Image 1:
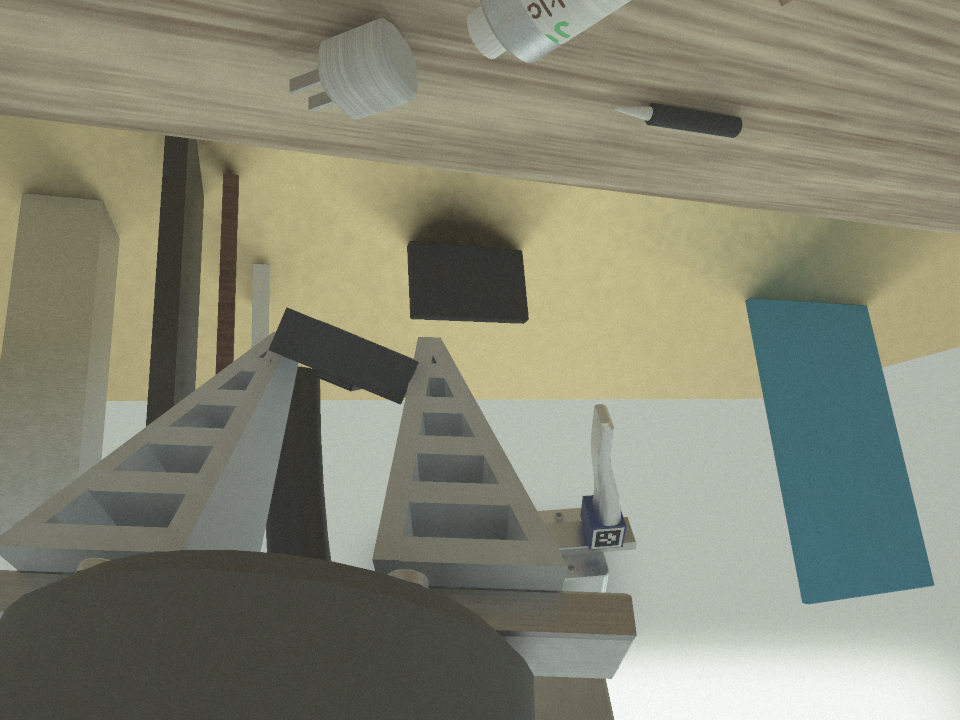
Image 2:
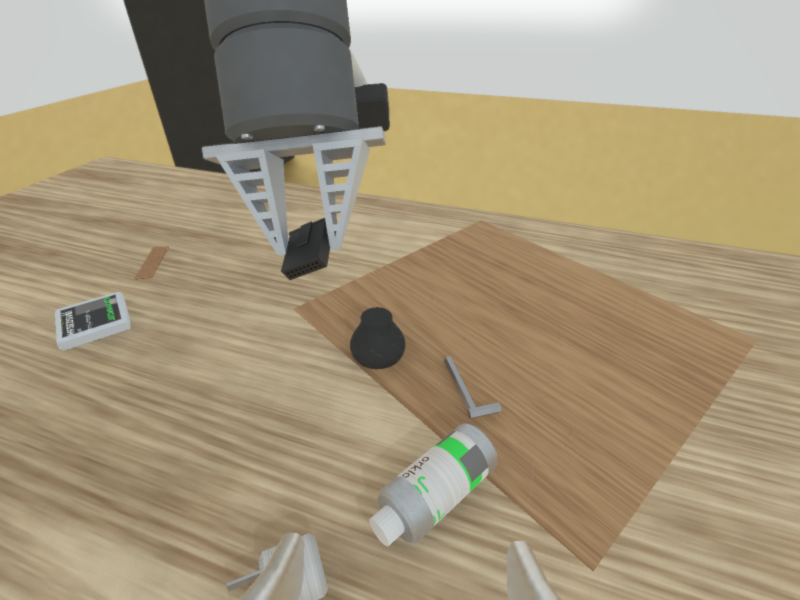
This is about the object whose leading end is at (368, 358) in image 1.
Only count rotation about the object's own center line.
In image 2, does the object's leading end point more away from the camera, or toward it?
Toward
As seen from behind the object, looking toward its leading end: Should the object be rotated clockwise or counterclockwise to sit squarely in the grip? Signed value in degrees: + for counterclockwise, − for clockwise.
21
